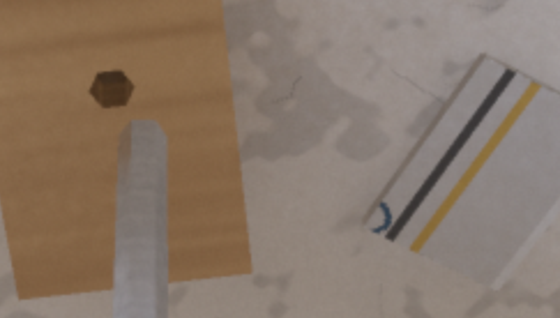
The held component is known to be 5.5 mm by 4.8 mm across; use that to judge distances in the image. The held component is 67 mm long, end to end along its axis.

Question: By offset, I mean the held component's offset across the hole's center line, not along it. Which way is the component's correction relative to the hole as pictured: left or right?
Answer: Left

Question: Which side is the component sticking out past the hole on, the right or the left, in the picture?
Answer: right

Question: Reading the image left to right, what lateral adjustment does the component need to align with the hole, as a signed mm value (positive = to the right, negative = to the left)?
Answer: -3.5 mm

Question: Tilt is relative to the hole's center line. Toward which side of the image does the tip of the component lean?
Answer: Right

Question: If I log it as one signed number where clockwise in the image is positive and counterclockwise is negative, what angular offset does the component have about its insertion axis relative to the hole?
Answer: 10°

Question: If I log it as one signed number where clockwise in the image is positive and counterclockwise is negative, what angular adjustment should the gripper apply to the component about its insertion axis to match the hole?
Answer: -10°

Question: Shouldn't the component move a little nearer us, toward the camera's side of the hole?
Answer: No

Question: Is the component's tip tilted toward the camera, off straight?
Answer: Yes.

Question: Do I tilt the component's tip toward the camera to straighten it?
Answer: No.
